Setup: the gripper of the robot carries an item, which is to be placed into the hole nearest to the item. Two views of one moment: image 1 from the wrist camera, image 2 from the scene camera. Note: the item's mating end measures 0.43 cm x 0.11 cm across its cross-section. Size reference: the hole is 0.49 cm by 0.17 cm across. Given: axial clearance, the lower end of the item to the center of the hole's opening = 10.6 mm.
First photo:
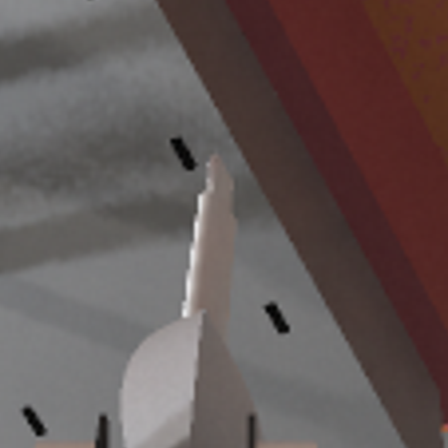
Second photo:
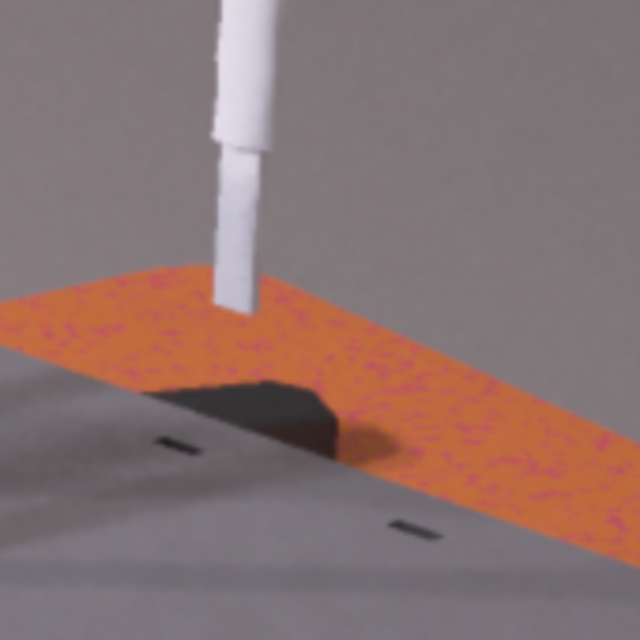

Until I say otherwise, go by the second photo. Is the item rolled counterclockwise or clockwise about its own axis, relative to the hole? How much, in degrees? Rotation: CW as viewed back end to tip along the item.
Can't tell exactly from this view: probably between 25° clockwise and 5° counterclockwise. I'd look again from closer, or from another side.

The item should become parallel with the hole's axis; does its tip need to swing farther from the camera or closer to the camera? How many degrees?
3° farther

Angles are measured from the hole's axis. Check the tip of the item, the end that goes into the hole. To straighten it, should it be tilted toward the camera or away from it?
Away from it

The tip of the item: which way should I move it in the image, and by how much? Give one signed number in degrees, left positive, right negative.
-2°

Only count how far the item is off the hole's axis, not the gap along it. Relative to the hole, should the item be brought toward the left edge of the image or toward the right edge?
It should be brought toward the left edge.

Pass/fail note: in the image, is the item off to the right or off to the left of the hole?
Off to the right

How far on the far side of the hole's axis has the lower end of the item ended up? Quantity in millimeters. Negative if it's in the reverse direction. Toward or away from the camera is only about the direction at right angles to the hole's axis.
5

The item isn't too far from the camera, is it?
Yes, it is.
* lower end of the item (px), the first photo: (221, 169)
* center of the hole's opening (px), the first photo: (183, 154)
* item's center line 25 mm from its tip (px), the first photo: (212, 257)
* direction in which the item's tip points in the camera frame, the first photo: [0.06, -0.26, 0.96]
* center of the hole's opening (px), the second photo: (178, 446)
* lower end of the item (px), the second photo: (236, 308)
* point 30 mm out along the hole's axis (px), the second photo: (184, 97)
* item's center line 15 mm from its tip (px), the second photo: (245, 131)
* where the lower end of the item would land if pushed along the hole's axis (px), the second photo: (233, 427)
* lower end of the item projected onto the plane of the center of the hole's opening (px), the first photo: (229, 134)
